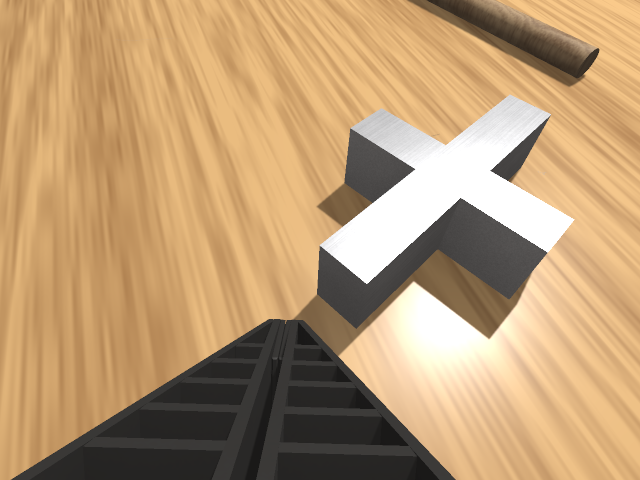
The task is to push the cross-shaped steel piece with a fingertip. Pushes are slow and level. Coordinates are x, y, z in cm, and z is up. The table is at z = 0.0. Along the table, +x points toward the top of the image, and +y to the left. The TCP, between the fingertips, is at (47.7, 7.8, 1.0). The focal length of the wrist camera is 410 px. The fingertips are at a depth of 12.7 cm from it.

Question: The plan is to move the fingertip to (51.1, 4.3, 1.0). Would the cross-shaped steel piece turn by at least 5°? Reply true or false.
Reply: false

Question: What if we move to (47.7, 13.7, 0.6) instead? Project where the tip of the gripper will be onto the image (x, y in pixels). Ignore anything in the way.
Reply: (96, 344)

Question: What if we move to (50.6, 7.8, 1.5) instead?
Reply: (289, 255)
